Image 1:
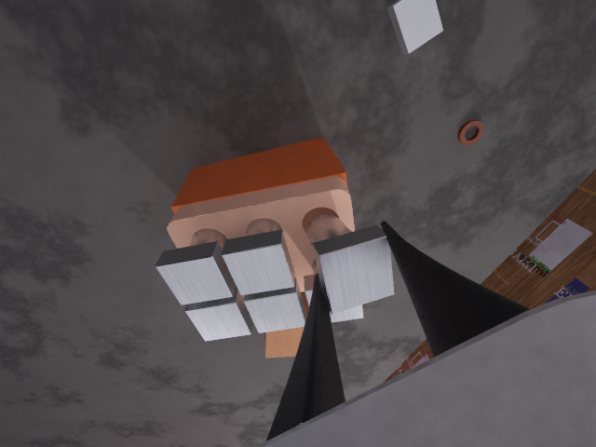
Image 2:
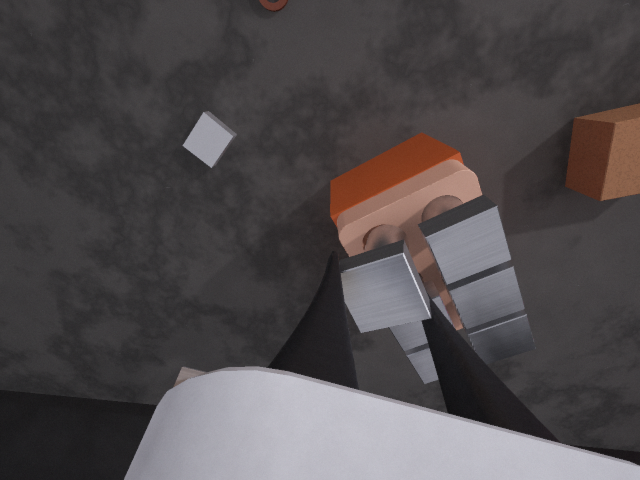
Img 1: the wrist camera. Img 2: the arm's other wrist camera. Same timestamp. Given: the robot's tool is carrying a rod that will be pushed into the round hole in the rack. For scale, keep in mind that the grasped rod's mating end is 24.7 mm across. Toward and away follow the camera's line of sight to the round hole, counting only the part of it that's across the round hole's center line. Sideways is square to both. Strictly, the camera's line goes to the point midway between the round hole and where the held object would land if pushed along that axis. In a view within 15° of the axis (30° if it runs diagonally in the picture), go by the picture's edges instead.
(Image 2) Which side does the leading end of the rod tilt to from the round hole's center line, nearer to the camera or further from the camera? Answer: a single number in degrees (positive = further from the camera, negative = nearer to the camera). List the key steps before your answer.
Leading end at (387, 243)
50 mm back along its center line: (381, 290)
If it were straight, that would be at (409, 301)
The difference has a component of 16.3 px nearer to the camera
At about 1.63 px/mm, that's 16.3 / 1.63 = 10.0 mm
Its tail end leans asin(10.0 / 50) = 12° that way, so its leading end points further from the camera
Answer: 12
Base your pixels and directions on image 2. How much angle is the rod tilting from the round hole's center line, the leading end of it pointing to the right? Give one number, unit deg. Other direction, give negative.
12
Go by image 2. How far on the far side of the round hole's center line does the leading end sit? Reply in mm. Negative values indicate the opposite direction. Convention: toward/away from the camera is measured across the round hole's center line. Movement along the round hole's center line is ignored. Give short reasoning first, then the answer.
Image 2: leading end at (387, 243), round hole at (382, 242)
Image 1: leading end at (325, 232), round hole at (320, 223)
Let g be the gap along the axis, d the offset away from image 2's camera, and s the offset to the right in image 2
s ≈ 2.7 mm
In image 2 it looks 1.9 mm out along the axis: 0.56 g + 0.83 d - 0.01 s = 1.9
In image 1 it looks 2.2 mm across the axis (right is positive): -1.0 d - 0.08 s = 2.2
Solving: g = 7.0 mm, d = -2.4 mm
Answer: -2.4
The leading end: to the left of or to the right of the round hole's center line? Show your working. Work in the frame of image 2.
Leading end at (387, 243), round hole at (382, 242)
Gap along the axis ≈ 7.0 mm
Pushed straight in, it lands at (385, 237)
Its miss has a component of 4.4 px to the right
Scale that way ≈ 1.64 px/mm
Offset = 4.4 / 1.64 = 2.7 mm
Answer: Right
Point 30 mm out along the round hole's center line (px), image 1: (325, 252)
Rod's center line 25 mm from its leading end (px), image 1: (338, 248)
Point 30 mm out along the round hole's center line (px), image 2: (392, 271)
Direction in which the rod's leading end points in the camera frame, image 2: [0.26, -0.41, 0.87]
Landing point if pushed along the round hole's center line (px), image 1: (324, 226)
